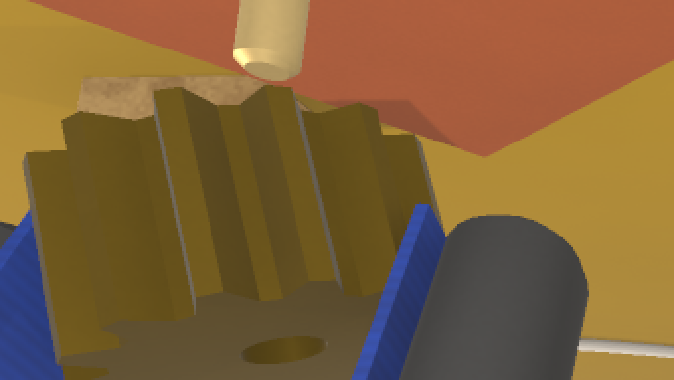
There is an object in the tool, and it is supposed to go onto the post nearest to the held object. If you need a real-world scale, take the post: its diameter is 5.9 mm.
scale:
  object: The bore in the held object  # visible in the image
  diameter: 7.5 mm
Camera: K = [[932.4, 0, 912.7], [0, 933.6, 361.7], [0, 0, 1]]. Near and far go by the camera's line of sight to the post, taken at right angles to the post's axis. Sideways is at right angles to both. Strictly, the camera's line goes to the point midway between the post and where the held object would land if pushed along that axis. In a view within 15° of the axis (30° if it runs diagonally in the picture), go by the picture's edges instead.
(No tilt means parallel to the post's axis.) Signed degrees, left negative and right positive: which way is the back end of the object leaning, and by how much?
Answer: +15°
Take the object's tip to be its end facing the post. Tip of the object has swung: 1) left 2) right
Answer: 1
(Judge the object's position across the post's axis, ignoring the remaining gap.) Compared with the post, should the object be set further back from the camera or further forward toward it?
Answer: Further forward
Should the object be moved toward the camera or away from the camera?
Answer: toward the camera
